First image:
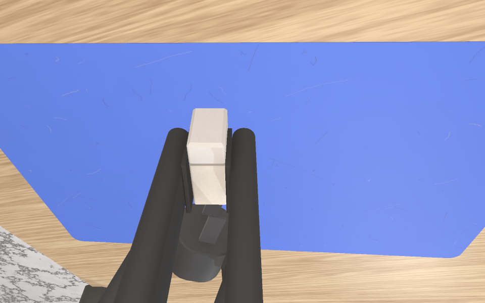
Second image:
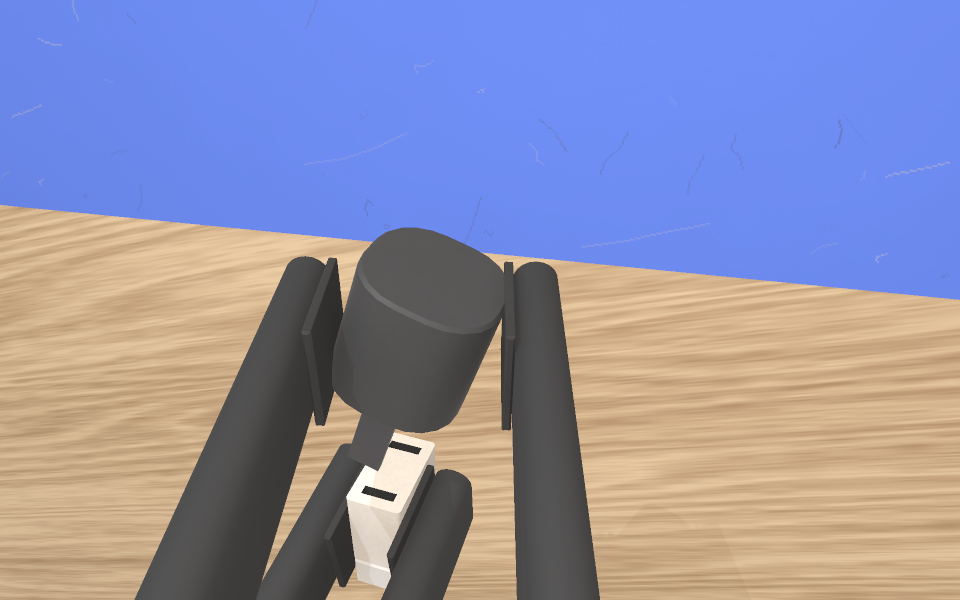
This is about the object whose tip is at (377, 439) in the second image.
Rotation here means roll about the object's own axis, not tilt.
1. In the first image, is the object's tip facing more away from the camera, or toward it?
toward
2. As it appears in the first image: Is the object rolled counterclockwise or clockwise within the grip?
counterclockwise
